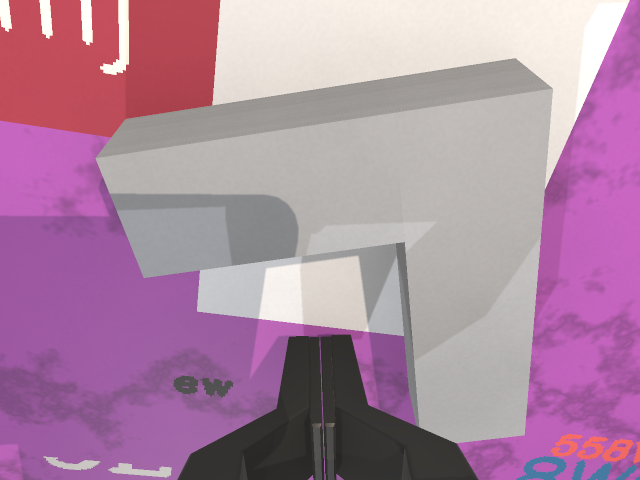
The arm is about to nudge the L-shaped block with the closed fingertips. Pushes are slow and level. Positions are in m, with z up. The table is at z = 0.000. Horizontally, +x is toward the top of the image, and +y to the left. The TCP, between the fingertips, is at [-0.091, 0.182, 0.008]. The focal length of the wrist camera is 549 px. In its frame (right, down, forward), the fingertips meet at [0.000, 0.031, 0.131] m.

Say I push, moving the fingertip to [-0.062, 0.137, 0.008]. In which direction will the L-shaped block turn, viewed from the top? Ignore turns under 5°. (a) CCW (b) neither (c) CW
a

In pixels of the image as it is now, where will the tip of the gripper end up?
[535, 265]
